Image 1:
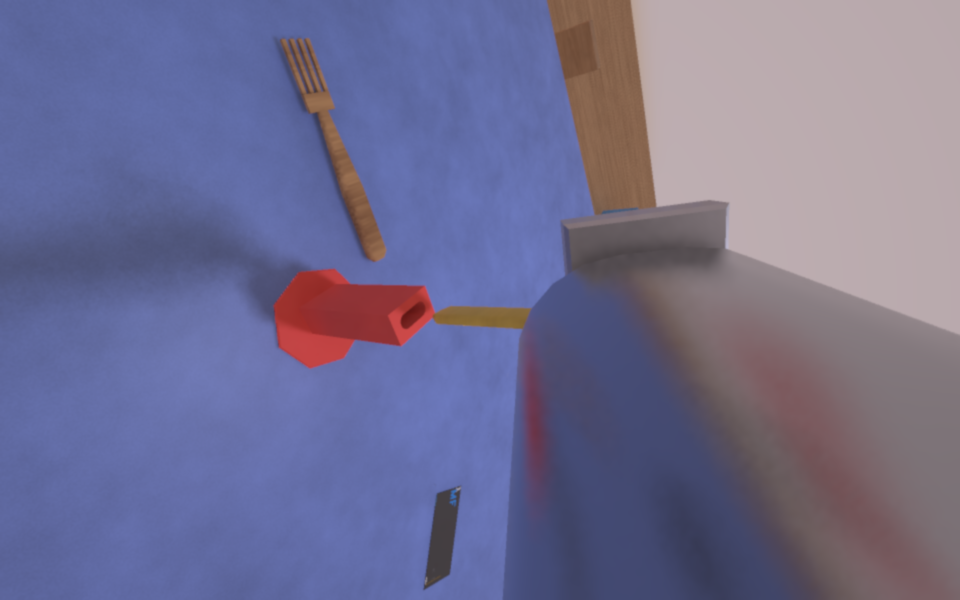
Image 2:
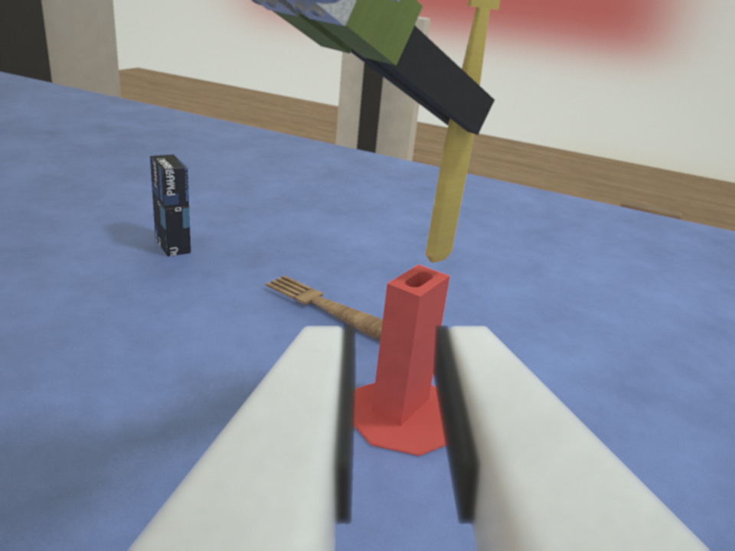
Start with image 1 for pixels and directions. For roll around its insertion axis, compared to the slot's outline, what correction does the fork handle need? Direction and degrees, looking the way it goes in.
Counterclockwise 12.7°

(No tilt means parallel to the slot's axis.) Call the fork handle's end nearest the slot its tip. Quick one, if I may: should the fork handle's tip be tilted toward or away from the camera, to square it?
Away

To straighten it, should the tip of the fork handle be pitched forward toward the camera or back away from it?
The tip should be pitched back away from the camera.

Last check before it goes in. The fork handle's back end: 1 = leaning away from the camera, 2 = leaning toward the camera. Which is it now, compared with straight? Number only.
1

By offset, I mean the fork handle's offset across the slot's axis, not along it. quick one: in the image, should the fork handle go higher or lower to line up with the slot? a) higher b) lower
b

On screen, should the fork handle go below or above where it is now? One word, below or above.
below

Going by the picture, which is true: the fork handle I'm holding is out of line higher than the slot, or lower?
higher

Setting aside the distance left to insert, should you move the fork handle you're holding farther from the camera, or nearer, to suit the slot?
Nearer

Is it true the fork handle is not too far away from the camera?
No
